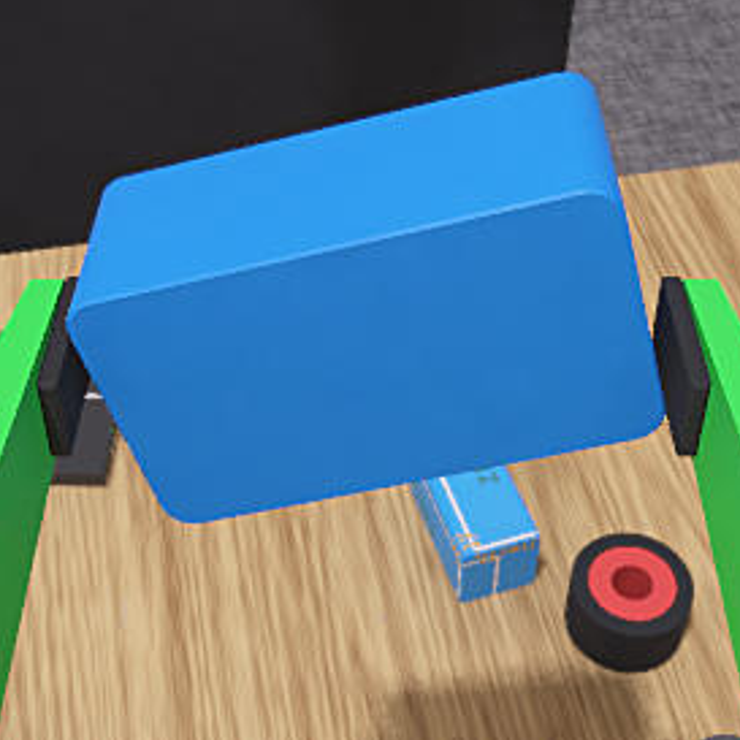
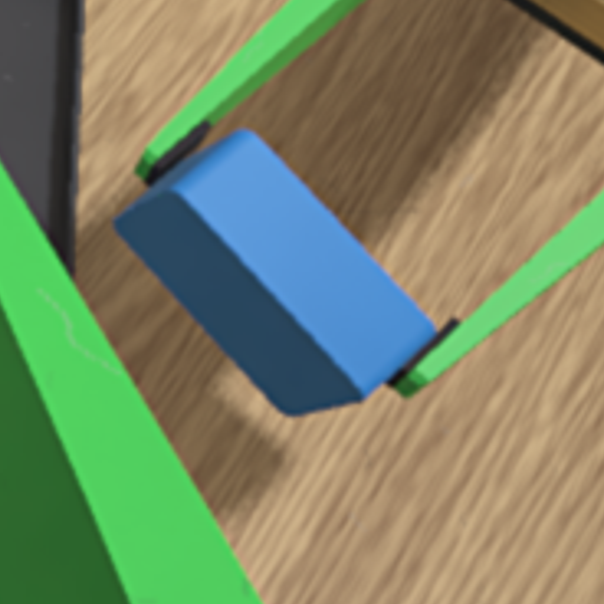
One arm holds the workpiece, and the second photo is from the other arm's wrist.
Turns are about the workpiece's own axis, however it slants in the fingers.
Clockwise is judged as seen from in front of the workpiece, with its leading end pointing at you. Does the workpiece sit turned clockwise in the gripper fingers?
Yes

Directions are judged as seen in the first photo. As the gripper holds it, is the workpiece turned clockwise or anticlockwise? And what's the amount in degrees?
16° anticlockwise

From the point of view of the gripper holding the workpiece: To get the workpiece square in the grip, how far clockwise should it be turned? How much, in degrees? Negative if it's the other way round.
16

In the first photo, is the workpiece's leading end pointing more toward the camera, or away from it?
Away

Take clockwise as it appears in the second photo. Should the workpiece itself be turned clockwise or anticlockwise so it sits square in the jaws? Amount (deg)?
16° anticlockwise
